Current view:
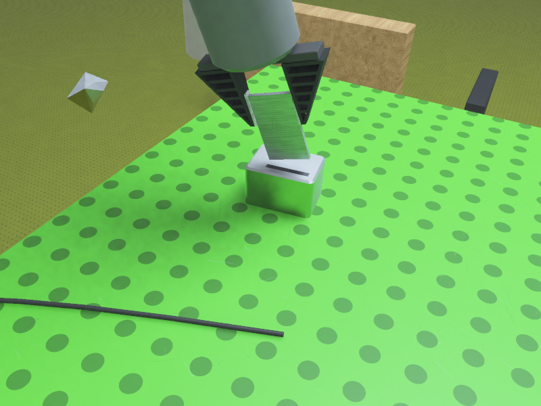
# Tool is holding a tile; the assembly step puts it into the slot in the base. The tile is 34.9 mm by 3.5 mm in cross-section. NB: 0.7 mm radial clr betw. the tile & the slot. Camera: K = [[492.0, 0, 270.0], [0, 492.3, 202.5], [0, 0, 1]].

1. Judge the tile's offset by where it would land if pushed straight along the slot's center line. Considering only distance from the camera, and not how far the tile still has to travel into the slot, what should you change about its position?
Move it closer to the camera

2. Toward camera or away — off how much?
4.2 mm away from the camera.

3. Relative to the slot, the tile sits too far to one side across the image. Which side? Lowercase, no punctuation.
right

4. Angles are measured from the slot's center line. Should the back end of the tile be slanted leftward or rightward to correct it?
It should be slanted rightward.

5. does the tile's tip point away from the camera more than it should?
yes
